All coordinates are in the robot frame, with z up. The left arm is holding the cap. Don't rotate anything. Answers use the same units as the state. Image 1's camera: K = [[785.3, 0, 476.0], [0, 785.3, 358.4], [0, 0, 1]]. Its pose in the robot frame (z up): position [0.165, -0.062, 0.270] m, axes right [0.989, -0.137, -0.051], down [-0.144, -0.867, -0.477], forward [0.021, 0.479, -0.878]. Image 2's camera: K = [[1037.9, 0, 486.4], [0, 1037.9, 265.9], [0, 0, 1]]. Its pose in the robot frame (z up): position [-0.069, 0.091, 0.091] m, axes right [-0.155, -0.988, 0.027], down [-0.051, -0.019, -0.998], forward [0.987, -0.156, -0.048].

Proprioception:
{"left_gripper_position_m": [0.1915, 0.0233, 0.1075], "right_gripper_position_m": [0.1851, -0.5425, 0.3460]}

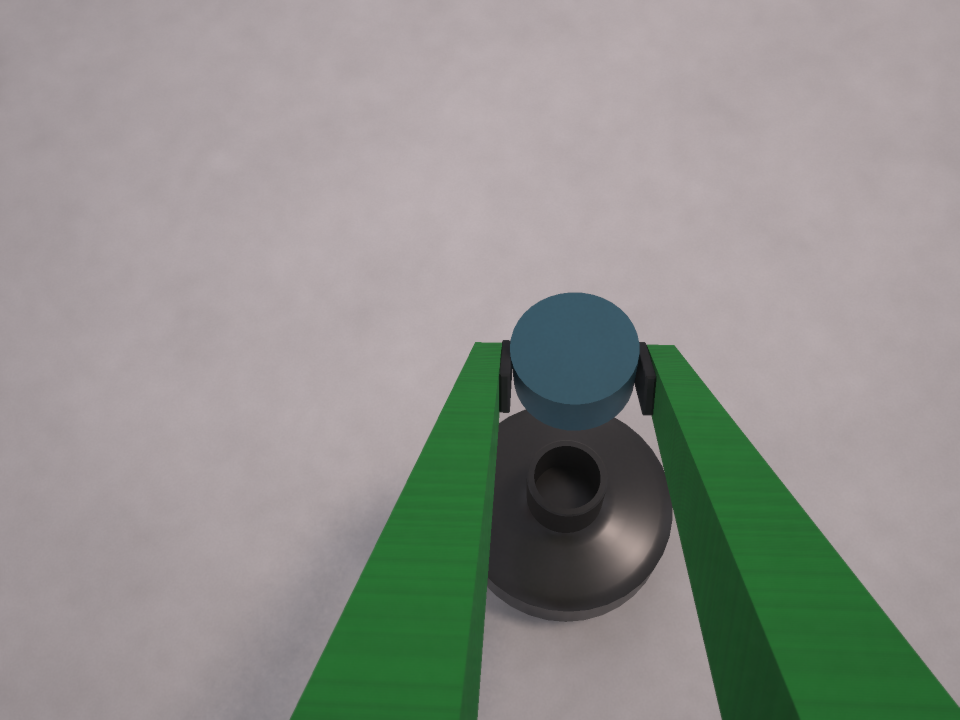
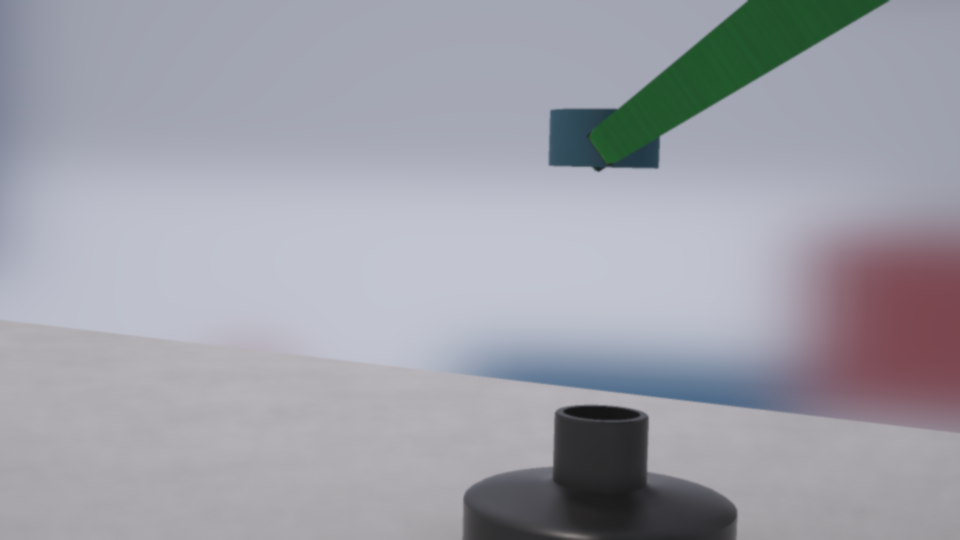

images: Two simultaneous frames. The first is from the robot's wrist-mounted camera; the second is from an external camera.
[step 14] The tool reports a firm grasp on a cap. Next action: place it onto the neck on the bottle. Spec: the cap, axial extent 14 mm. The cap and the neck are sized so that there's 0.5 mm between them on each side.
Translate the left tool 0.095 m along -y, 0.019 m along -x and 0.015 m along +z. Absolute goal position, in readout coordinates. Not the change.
[0.1725, -0.0717, 0.1225]
